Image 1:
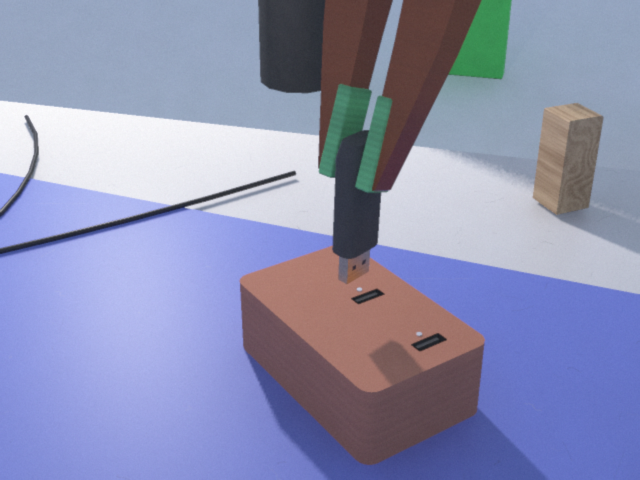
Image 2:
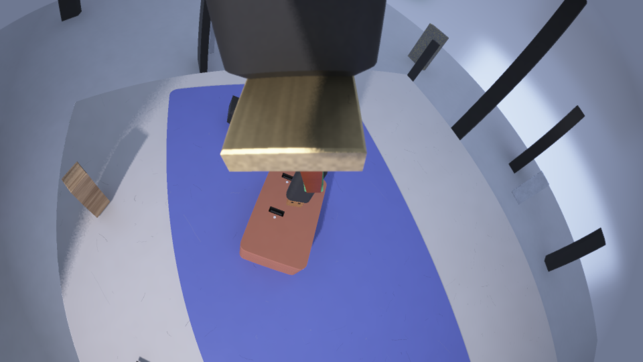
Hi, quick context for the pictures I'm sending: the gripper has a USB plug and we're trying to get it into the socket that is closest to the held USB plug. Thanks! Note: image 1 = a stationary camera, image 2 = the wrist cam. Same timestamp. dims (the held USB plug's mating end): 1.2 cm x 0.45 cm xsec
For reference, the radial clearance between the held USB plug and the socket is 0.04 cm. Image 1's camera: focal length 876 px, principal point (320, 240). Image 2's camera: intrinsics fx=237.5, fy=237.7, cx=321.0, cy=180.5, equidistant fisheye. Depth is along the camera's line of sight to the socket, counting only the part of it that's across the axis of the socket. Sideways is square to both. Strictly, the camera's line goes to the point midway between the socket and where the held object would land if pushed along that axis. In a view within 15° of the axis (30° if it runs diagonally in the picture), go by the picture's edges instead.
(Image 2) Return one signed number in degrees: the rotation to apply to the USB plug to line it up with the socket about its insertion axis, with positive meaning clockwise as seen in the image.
13
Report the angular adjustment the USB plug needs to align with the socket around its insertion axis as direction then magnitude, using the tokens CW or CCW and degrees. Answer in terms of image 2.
CW 13
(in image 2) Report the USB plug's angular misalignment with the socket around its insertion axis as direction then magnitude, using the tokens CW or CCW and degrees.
CCW 13
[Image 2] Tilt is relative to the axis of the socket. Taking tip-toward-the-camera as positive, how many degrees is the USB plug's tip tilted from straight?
3 degrees
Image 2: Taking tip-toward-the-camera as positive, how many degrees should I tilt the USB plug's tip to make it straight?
-3 degrees
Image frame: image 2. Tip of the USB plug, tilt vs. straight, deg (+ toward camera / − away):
3°
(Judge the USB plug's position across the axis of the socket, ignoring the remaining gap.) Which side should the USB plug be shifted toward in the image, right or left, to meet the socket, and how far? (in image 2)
Left, 9.4 mm
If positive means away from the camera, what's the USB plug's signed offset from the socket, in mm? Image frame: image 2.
+5.6 mm
